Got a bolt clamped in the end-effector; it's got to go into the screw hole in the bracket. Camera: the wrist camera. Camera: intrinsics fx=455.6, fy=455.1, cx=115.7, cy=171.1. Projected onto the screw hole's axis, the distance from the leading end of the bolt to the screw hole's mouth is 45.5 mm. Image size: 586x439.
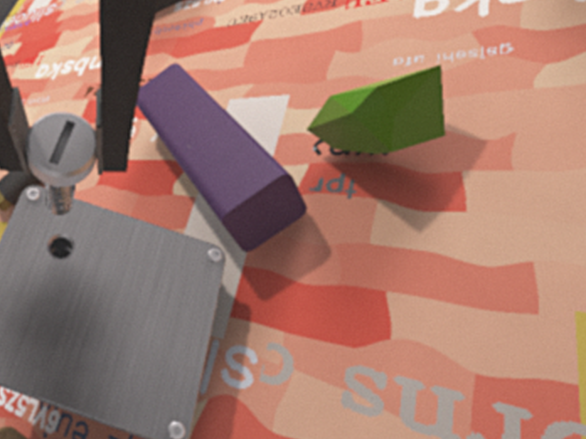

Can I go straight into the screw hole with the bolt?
No. Swing the bolt's rear end 6° away from the camera, pivoting on its tip. Shift the bolt 1.7 mm towards the camera. Then guide it straight in.

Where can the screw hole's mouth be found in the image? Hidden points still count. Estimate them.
(61, 246)

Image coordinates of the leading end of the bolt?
(59, 202)

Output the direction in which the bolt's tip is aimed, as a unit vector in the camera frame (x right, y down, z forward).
[-0.13, 0.37, 0.92]

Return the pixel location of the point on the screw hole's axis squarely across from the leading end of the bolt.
(59, 207)

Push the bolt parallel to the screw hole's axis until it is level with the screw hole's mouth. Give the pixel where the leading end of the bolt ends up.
(60, 243)

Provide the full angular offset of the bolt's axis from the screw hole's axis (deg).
6
